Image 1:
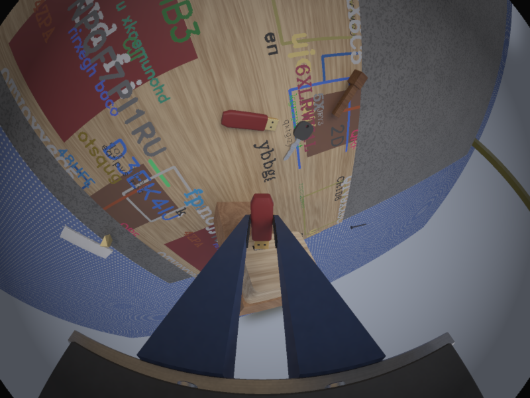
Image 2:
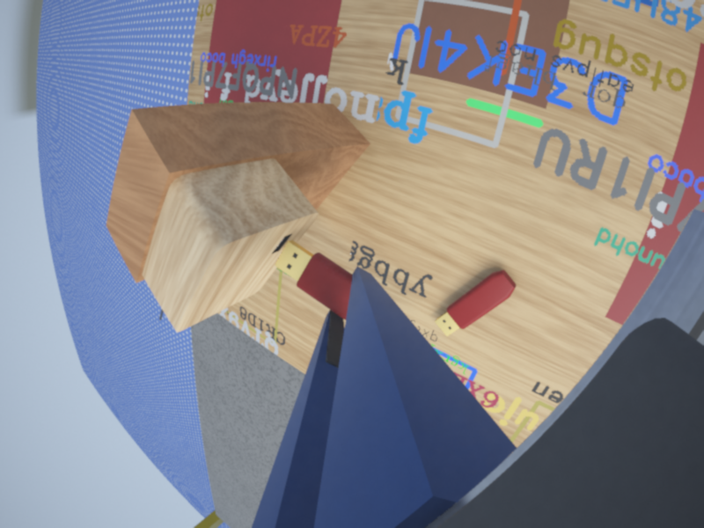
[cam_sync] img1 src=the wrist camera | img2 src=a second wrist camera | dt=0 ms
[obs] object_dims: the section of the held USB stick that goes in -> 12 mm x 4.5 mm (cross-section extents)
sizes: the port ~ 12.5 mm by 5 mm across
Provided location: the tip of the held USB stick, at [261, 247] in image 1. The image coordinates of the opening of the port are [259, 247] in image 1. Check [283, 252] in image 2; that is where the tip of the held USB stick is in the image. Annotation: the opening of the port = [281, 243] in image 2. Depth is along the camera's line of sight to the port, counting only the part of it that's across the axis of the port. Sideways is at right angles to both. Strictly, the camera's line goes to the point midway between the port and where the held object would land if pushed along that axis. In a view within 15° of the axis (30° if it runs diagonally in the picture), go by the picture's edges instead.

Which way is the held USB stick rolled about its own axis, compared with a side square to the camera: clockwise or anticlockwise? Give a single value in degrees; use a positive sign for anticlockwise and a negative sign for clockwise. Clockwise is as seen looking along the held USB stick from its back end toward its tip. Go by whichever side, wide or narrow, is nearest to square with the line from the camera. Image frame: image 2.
21
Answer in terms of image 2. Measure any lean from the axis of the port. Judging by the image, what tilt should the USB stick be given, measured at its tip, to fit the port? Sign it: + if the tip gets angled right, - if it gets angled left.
18°
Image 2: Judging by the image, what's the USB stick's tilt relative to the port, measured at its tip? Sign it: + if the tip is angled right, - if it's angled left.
-18°
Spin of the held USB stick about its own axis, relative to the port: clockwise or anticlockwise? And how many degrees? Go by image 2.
20° clockwise
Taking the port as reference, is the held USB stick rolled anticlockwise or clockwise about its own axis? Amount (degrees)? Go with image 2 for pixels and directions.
20° clockwise
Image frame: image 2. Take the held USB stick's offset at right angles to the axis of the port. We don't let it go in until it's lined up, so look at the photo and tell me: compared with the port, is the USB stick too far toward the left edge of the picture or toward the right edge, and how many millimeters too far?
Toward the left edge, 1.7 mm
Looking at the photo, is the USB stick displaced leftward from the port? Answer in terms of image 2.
Yes
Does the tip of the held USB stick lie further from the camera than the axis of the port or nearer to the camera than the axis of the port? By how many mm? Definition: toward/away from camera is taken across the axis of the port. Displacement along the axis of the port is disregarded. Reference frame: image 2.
1.6 mm nearer
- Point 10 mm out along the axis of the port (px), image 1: [262, 241]
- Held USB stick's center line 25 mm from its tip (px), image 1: [261, 226]
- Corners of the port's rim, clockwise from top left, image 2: [284, 236], [292, 233], [279, 250], [271, 254]
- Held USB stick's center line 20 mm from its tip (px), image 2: [323, 279]
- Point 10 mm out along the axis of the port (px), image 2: [296, 262]
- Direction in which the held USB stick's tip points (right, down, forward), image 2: [-0.83, -0.55, 0.10]
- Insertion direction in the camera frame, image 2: [-0.62, -0.78, 0.12]
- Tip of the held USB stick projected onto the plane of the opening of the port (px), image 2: [277, 245]
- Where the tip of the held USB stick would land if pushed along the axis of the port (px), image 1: [260, 249]
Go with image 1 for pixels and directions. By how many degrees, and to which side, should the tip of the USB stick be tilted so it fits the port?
18° to the left
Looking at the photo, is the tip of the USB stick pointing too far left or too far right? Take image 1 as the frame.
It's pointing too far right.
